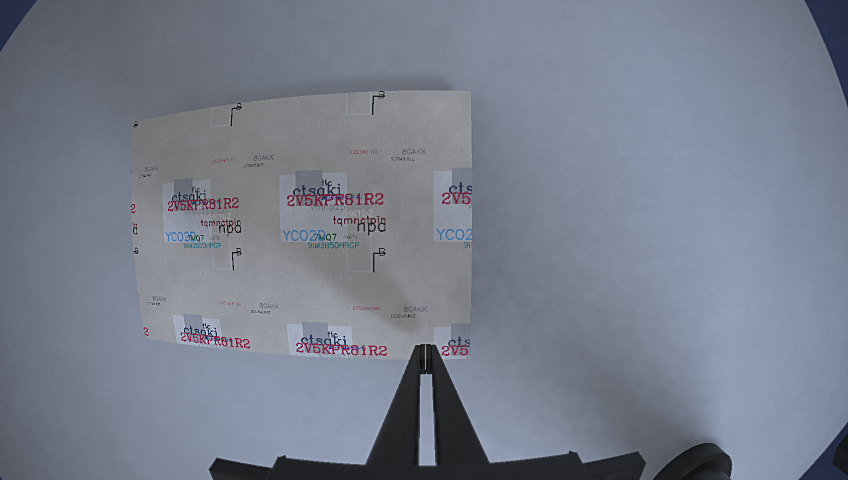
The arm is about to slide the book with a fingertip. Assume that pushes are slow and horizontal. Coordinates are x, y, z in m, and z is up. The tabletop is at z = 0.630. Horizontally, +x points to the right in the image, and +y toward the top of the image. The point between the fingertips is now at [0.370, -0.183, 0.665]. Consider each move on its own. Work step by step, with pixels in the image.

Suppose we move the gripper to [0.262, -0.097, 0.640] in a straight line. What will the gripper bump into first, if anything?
Path of the gripper's tip: [425, 351] to [229, 172]
Height above the table: 0.035 m to 0.010 m
After 0.075 m, a finger hits the book at [304, 256].
Answer: The book

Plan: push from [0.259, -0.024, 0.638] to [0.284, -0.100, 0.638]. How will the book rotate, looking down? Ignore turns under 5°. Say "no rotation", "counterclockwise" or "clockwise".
Center of mass: [280, 228]
Path: [233, 50] to [266, 177]
The line of the push goes through the center of mass.
That leaves almost no lever to turn it.
Answer: no rotation
